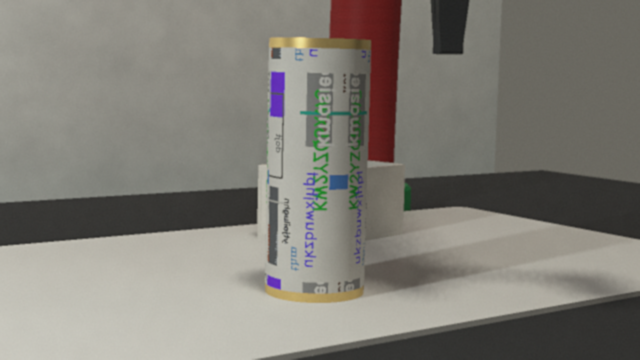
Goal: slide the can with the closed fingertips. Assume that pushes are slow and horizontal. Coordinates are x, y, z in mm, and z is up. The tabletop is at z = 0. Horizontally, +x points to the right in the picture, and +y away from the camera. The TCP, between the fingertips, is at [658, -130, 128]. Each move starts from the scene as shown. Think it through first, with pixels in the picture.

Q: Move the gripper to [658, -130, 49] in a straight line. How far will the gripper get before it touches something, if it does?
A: Path of the gripper's tip: [447, 54] to [441, 206]
Height above the table: 128 mm to 49 mm
Nothing is in the way.
Answer: All the way

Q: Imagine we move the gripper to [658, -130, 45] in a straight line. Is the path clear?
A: Path of the gripper's tip: [447, 54] to [441, 215]
Height above the table: 128 mm to 45 mm
Nothing is in the way.
Answer: Yes
